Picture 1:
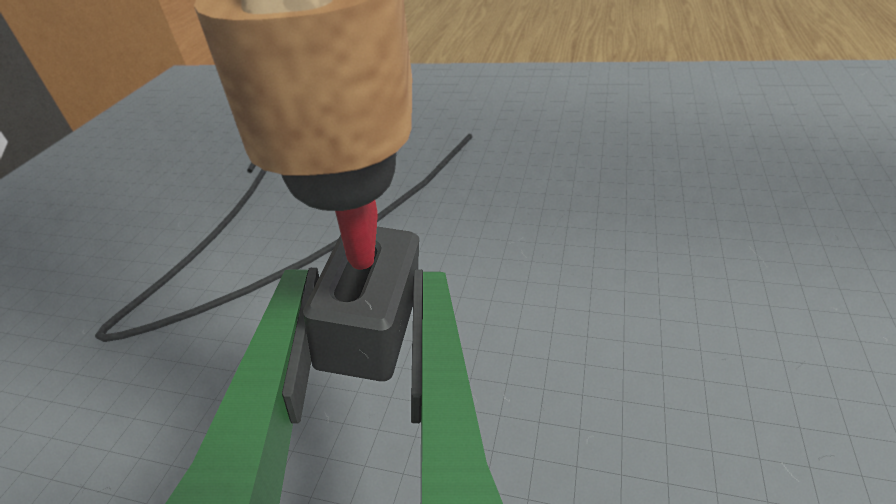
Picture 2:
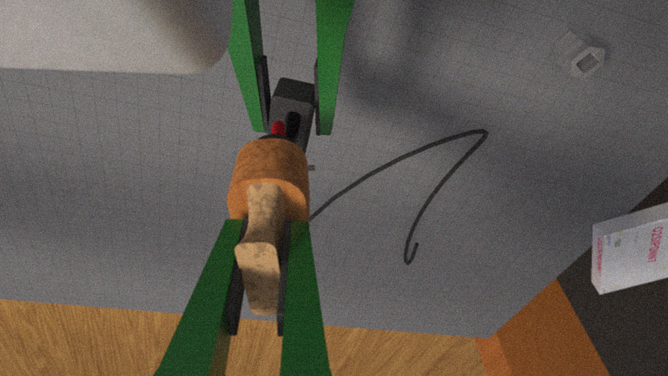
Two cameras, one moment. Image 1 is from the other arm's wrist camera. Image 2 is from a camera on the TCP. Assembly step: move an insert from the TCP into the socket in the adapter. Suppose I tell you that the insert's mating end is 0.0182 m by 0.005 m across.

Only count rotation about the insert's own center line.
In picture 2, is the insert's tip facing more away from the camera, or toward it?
Away
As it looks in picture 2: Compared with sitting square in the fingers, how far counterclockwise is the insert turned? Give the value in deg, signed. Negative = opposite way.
5
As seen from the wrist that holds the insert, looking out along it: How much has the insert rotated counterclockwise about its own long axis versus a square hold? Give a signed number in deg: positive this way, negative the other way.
5
